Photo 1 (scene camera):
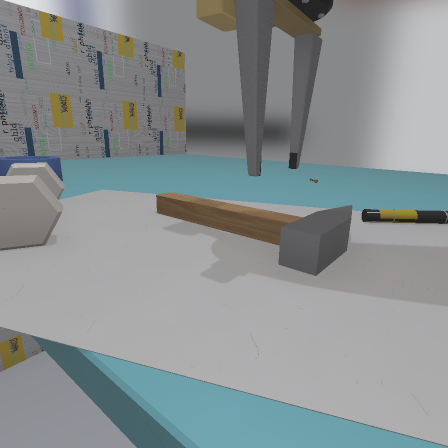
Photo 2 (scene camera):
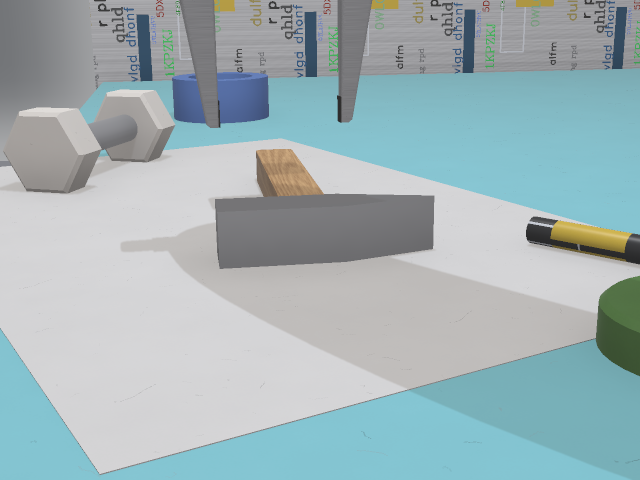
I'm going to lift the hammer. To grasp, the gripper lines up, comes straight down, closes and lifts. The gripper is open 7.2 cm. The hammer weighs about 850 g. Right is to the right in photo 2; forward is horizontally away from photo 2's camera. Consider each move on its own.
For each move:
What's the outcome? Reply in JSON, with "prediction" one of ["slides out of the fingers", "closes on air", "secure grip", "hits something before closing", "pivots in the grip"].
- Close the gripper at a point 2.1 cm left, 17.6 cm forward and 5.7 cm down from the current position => {"prediction": "slides out of the fingers"}
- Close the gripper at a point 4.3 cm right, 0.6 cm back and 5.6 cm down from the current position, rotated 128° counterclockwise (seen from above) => {"prediction": "hits something before closing"}
